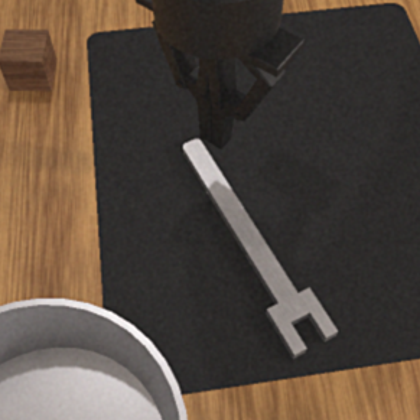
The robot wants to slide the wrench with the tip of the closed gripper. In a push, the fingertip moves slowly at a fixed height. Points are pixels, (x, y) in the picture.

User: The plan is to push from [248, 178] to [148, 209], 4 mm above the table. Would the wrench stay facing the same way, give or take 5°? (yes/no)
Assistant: no
